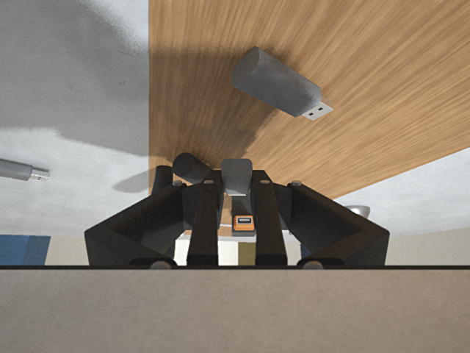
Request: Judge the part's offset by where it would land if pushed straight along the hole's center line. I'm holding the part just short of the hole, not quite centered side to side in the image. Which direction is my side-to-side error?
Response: Leftward.
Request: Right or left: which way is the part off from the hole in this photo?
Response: It's off to the left.
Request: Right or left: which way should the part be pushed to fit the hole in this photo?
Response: It should be pushed to the right.
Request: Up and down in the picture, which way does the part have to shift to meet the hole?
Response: Down
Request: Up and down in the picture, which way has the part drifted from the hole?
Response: Up
